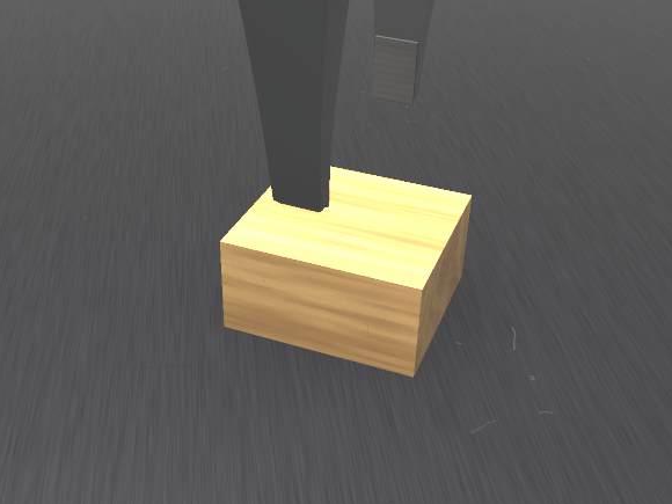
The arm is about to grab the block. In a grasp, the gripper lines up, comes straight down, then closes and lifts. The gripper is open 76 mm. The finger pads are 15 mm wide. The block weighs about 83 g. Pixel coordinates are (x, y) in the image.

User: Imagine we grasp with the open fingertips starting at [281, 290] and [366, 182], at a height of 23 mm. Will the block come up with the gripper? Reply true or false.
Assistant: true
